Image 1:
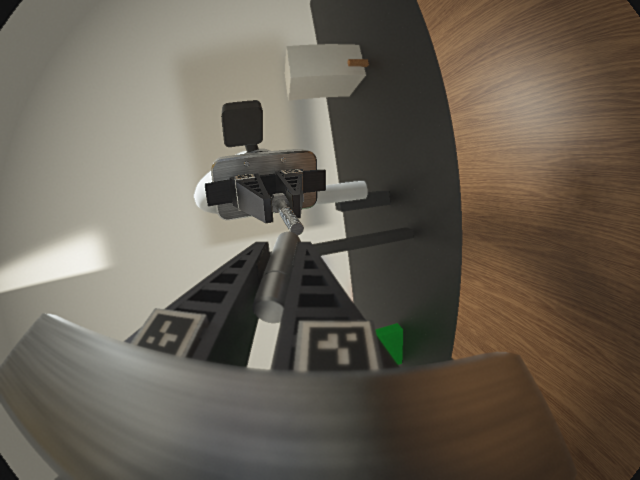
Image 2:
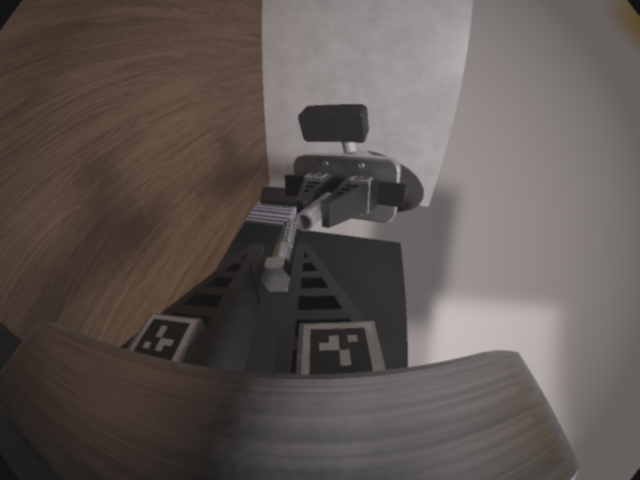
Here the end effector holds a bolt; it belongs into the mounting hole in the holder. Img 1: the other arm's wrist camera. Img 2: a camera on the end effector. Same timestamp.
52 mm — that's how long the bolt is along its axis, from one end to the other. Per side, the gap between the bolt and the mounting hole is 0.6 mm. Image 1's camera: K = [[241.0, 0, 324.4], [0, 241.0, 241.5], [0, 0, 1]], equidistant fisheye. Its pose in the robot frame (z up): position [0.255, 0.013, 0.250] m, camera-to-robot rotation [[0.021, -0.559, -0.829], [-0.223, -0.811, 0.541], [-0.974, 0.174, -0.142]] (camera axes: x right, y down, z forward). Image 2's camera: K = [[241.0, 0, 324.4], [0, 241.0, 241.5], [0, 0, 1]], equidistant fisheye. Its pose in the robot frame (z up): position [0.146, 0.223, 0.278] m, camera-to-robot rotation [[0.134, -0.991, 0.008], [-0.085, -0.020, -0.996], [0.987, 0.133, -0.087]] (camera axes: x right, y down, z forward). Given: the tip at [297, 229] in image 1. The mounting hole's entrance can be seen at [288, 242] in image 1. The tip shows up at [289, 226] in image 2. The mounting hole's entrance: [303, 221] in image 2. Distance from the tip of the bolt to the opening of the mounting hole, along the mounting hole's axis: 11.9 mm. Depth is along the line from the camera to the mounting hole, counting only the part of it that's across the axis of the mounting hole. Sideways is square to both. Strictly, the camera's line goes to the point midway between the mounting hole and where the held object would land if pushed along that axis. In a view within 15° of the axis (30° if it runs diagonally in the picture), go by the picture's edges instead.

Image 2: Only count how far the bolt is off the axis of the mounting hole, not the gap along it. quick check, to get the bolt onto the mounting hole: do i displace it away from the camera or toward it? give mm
toward the camera, 1.0 mm

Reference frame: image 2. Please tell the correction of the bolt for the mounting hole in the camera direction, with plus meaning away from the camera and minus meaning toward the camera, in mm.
-1.0 mm

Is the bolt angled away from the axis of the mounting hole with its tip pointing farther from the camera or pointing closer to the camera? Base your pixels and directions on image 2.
farther

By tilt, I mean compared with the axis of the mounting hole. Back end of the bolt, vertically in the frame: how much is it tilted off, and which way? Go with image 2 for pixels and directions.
14°, down

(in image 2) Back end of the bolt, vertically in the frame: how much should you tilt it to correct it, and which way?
14°, up

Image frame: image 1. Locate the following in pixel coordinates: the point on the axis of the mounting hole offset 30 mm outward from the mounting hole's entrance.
[295, 219]

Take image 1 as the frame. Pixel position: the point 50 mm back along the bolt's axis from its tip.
[278, 202]

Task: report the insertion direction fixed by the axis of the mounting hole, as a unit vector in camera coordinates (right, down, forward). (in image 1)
[0.00, 0.46, -0.89]

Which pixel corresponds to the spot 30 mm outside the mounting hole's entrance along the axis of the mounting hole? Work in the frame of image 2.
[278, 243]

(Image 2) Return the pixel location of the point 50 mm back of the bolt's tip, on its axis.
[276, 276]

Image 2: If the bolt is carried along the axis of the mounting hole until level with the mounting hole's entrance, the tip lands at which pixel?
[298, 218]

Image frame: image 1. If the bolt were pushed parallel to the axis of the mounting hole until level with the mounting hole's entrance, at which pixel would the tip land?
[294, 239]

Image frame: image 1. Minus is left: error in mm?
2.3 mm
